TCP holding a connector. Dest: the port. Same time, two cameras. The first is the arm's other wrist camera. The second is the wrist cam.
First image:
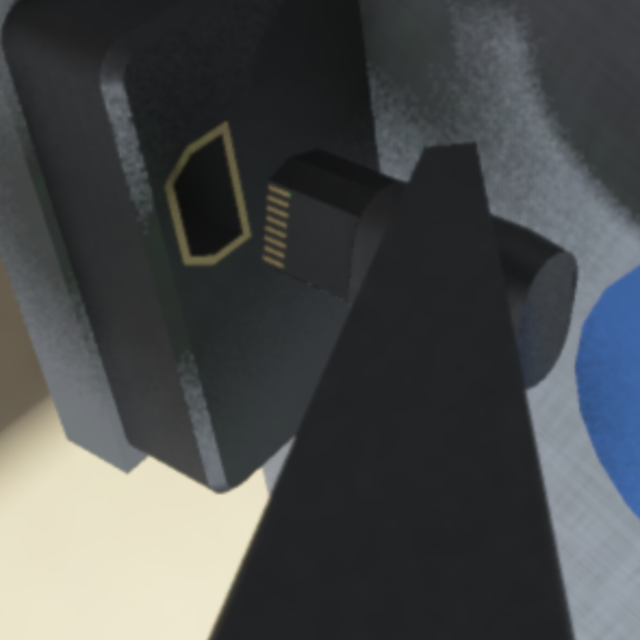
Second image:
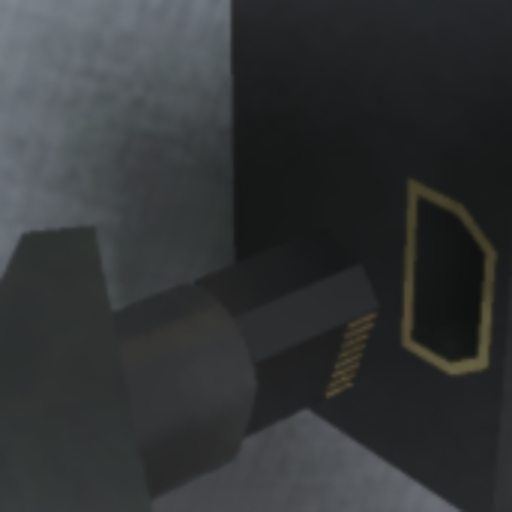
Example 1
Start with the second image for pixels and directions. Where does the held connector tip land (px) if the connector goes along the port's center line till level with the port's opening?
(423, 278)
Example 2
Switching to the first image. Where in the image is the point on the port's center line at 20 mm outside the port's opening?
(317, 249)
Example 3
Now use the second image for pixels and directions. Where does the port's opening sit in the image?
(447, 287)
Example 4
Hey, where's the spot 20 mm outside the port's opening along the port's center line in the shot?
(297, 354)
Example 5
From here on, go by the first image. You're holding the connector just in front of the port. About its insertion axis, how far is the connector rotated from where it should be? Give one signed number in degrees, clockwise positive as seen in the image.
+18.4°
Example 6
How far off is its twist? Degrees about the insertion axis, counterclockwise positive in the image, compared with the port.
-18.4
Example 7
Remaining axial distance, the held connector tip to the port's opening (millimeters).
11.8 mm
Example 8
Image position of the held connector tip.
(288, 213)
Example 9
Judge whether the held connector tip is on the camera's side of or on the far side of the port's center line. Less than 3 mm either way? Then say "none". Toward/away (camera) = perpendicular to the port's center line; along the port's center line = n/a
none
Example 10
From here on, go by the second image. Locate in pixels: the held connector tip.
(337, 316)
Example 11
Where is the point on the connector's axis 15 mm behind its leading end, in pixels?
(219, 369)
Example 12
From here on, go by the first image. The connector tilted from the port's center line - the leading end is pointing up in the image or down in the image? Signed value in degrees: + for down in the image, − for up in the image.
0.0
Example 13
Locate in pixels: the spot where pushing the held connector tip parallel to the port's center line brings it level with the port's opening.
(225, 186)
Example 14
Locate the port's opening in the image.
(207, 202)
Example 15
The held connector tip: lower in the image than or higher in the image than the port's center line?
Higher
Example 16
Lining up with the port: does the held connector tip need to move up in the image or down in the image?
Down
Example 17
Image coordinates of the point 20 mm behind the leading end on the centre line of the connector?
(404, 261)
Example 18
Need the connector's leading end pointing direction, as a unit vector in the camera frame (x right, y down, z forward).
[-0.84, -0.32, 0.43]
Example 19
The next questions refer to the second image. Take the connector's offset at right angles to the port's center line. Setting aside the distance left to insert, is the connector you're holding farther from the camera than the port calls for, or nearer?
Farther
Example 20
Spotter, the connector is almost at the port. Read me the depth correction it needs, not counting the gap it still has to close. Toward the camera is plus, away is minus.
+3.1 mm
